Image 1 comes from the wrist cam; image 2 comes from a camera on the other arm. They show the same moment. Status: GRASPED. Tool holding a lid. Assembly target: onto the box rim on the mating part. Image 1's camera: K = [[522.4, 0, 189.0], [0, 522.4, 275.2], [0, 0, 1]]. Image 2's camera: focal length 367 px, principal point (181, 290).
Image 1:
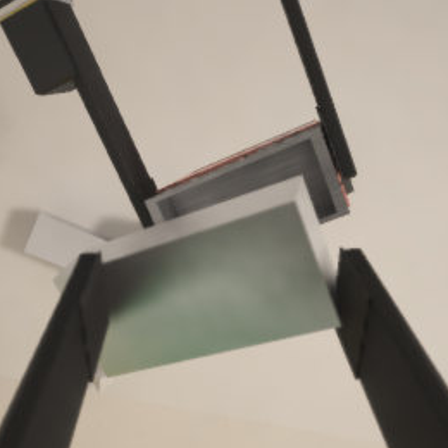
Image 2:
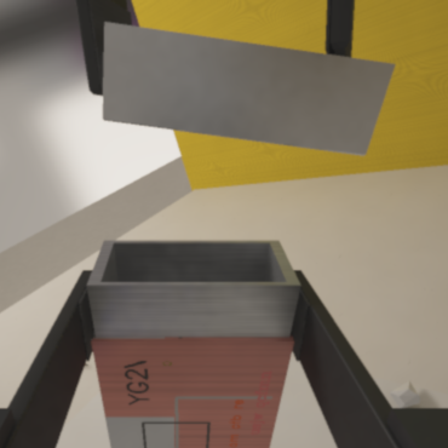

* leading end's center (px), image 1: (206, 267)
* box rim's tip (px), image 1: (243, 207)
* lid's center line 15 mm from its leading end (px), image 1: (190, 296)
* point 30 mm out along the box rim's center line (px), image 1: (230, 227)
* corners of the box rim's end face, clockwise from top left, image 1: (144, 201), (320, 127), (350, 213), (177, 276)
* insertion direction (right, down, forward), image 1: [0.20, -0.28, 0.94]
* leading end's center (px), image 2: (229, 134)
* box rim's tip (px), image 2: (192, 260)
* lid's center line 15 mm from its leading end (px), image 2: (240, 65)
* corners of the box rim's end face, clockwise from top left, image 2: (103, 240), (279, 240), (300, 285), (86, 285)
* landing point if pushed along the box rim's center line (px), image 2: (221, 249)
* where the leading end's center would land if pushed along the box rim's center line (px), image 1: (224, 238)

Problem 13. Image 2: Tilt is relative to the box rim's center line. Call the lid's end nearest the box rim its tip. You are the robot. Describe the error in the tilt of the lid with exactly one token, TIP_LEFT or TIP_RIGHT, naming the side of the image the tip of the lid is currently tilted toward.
TIP_LEFT

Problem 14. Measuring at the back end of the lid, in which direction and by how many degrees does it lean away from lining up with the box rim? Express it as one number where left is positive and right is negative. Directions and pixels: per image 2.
-6°

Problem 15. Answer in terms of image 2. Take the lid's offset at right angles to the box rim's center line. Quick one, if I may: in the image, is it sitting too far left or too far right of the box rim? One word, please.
right

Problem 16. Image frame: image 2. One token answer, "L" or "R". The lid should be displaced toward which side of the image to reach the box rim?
L

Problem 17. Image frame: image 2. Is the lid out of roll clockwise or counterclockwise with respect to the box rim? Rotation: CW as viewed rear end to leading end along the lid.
clockwise

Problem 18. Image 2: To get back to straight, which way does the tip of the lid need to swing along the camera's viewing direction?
Away from the camera

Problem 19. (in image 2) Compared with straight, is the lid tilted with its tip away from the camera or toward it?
It's tilted with its tip toward the camera.

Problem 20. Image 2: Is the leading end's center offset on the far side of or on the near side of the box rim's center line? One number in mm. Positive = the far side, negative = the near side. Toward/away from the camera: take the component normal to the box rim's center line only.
7.4

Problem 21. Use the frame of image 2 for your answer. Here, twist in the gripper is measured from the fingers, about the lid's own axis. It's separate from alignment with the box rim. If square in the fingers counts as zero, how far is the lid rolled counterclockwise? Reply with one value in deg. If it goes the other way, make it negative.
23

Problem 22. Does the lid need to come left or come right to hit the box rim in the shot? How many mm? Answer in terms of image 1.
Right, 5.5 mm

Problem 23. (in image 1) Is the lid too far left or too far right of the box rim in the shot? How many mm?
Left, 5.5 mm
